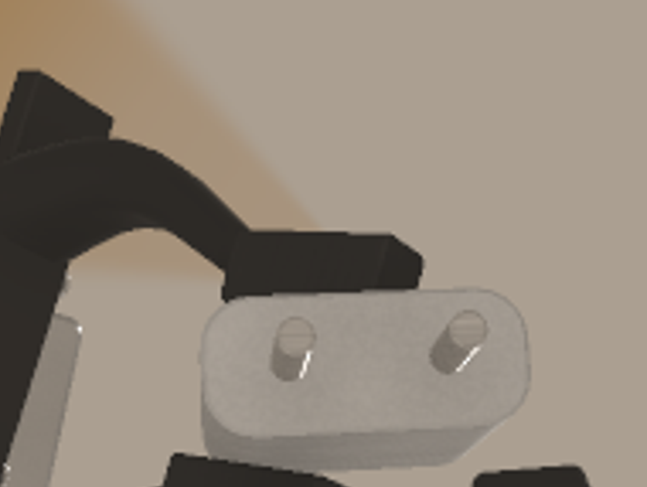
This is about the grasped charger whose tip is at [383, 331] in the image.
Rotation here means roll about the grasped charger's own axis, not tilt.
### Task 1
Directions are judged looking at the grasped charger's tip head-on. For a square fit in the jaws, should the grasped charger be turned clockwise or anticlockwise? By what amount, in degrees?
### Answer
Clockwise, 20°
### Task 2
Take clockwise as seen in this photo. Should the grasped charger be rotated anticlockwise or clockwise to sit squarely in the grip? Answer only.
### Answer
Clockwise
